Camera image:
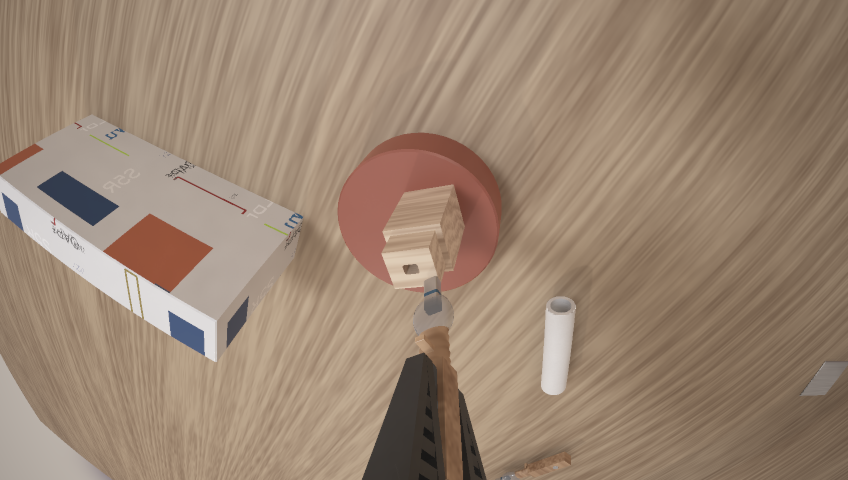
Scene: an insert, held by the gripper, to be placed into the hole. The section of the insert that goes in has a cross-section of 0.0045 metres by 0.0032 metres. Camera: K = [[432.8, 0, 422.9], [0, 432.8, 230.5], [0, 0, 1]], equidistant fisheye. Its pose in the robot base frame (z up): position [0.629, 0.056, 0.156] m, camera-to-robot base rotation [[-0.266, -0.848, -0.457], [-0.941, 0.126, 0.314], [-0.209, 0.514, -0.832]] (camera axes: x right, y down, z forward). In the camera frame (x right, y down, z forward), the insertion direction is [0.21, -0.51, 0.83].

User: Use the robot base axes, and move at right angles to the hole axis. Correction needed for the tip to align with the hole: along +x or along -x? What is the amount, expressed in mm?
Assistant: 5 mm +x
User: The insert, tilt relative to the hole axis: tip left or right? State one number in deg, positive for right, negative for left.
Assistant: -13
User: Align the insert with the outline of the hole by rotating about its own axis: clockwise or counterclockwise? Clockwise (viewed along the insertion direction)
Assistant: Clockwise
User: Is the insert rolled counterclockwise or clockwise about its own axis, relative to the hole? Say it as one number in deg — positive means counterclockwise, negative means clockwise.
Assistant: 13
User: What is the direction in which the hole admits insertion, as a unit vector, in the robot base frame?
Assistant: [0.00, 0.00, -1.00]
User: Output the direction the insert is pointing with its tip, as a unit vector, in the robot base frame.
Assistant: [0.13, 0.19, -0.97]
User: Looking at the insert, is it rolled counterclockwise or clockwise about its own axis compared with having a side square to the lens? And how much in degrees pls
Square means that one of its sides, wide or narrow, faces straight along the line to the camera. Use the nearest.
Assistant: 28° counterclockwise
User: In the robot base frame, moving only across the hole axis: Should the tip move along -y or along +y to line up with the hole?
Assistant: +y
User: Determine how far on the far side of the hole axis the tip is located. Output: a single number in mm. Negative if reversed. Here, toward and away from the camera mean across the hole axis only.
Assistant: 1
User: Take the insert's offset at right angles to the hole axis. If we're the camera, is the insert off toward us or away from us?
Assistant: away from us
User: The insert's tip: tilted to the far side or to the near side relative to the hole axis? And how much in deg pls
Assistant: 1° to the near side
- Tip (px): (432, 281)
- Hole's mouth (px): (411, 269)
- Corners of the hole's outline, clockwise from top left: (401, 265), (416, 263), (420, 273), (405, 274)
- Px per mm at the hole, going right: 3.4
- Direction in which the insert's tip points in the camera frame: [0.00, -0.59, 0.81]
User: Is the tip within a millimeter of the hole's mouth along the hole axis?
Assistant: Yes
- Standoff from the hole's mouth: 1 mm
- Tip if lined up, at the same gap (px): (410, 270)
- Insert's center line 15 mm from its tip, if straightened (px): (421, 315)
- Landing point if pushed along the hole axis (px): (432, 279)
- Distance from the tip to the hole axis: 7 mm
